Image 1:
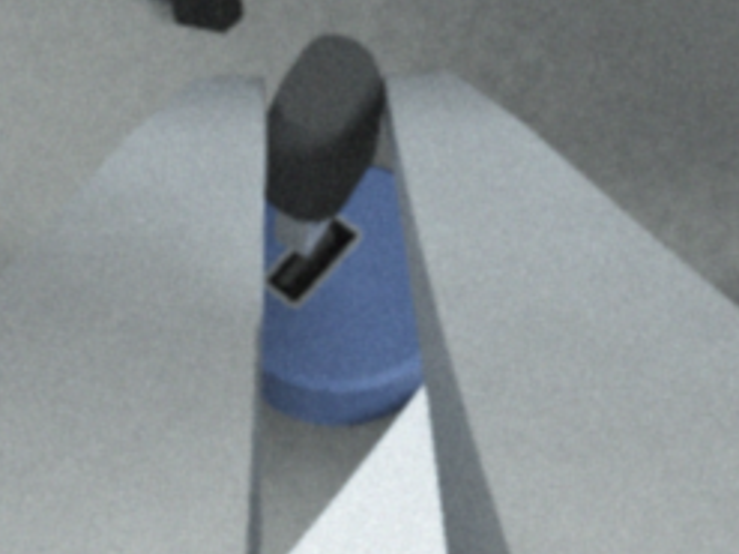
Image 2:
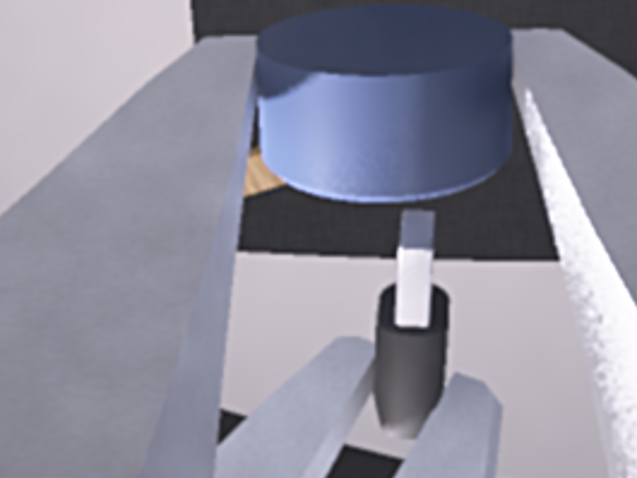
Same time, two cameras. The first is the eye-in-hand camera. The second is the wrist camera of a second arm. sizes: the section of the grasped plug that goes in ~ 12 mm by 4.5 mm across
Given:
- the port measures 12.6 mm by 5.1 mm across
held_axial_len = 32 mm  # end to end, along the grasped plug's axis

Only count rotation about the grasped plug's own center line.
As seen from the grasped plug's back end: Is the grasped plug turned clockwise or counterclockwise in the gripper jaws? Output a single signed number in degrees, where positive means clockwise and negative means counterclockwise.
31

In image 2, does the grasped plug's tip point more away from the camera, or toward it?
Toward

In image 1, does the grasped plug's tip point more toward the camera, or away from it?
Away

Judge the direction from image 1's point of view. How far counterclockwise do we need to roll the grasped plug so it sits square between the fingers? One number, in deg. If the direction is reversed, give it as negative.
31
